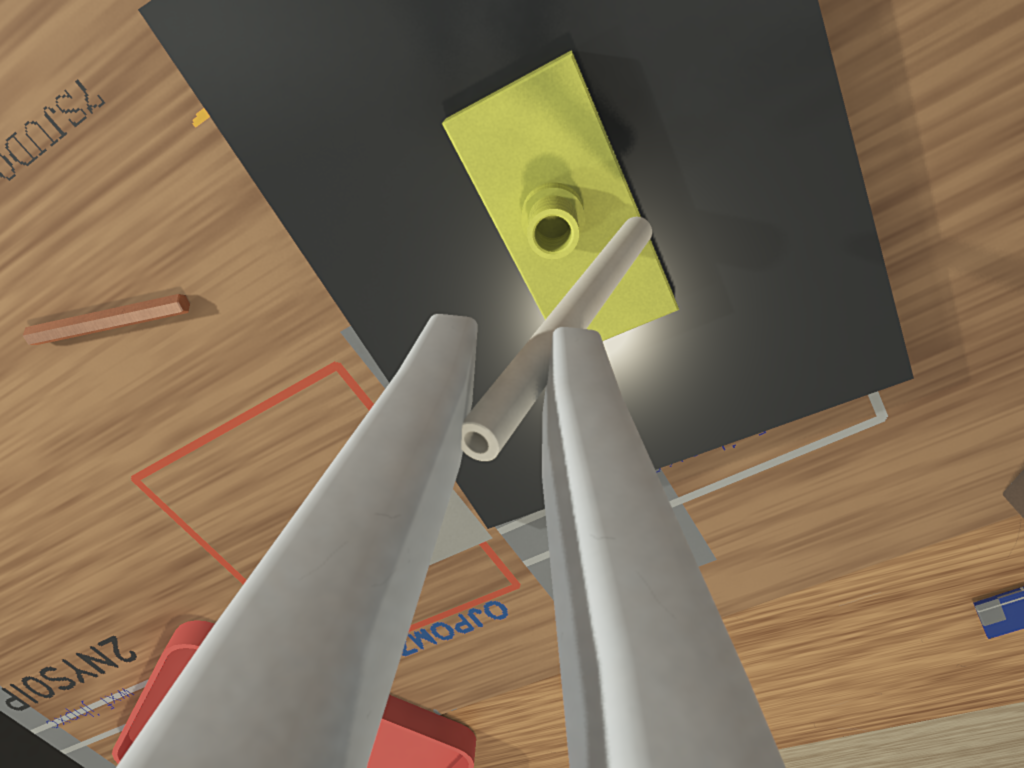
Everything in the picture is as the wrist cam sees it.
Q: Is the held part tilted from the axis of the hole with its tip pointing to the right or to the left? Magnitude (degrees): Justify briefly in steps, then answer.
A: Tip at [637, 231]
50 mm back along its center line: [566, 323]
If it were straight, that would be at [666, 314]
The difference has a component of 99.8 px to the left
At about 5.33 px/mm, that's 99.8 / 5.33 = 18.7 mm
Its back end leans asin(18.7 / 50) = 22° that way, so its tip points to the right
Answer: 22° right
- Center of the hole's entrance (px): [553, 234]
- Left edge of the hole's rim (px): [534, 238]
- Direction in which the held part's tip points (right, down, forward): [0.41, -0.53, 0.74]
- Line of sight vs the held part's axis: 26°
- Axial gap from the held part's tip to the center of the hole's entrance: 3.3 mm
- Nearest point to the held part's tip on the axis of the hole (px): [553, 238]
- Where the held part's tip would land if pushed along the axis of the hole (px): [636, 226]
